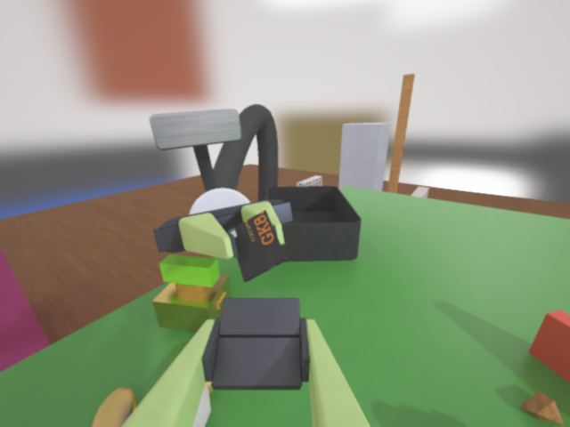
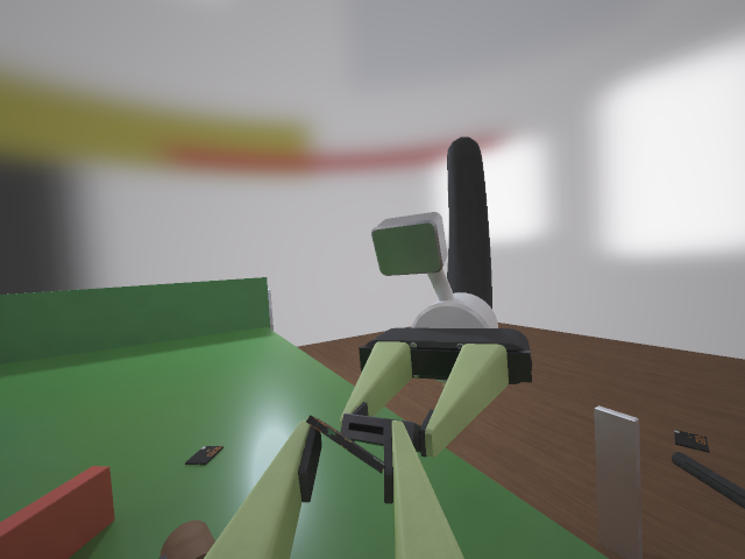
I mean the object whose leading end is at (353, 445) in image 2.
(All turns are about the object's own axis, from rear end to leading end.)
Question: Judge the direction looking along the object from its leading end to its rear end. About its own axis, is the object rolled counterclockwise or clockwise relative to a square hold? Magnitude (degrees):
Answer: 30.2° counterclockwise

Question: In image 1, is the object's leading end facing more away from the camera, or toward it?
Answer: toward

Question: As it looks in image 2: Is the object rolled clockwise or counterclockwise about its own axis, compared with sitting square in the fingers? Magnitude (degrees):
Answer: 30.2° clockwise

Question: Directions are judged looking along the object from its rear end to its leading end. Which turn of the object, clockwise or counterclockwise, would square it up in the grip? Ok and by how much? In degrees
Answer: 30.2° counterclockwise

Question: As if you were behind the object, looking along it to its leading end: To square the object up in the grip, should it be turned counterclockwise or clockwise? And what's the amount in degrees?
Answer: 30.2° counterclockwise
